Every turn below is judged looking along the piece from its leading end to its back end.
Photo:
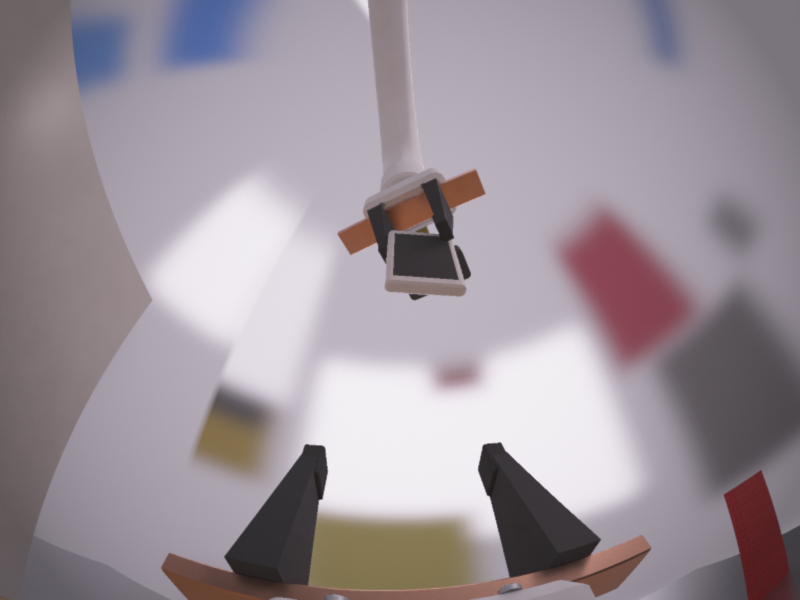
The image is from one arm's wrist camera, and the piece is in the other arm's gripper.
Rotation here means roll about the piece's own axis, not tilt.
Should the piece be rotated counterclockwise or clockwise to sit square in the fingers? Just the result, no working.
Counterclockwise
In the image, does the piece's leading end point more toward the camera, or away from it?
Toward
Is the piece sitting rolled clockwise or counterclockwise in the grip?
Clockwise
